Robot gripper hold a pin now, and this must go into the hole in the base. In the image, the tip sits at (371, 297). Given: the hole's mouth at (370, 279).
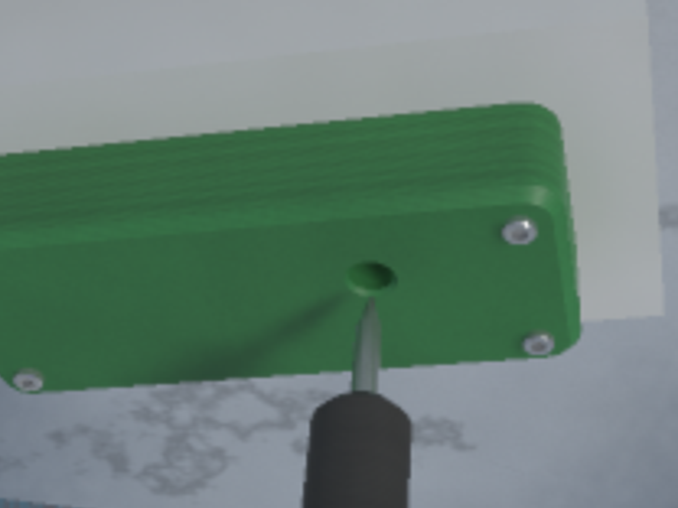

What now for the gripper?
It's lined up and straight, so guide it straight in.
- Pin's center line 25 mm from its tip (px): (357, 478)
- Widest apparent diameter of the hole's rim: 45 px
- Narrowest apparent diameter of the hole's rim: 29 px
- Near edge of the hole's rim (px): (371, 265)
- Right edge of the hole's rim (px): (393, 281)
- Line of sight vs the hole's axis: 51°
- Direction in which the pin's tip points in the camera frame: [0.04, -0.75, 0.66]
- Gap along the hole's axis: 3 mm
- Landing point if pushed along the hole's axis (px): (372, 277)
